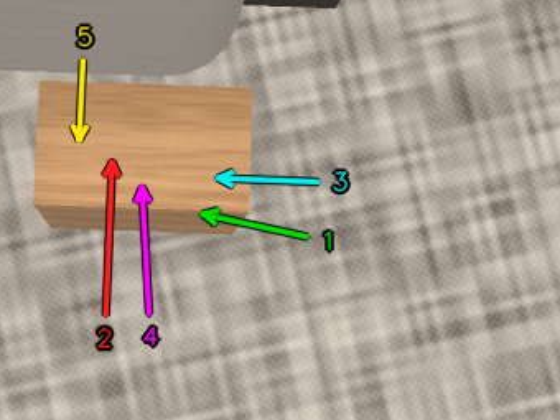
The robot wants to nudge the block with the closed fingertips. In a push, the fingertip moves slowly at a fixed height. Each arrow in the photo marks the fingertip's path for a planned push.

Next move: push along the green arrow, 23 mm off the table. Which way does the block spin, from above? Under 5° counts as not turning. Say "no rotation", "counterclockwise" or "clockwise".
clockwise
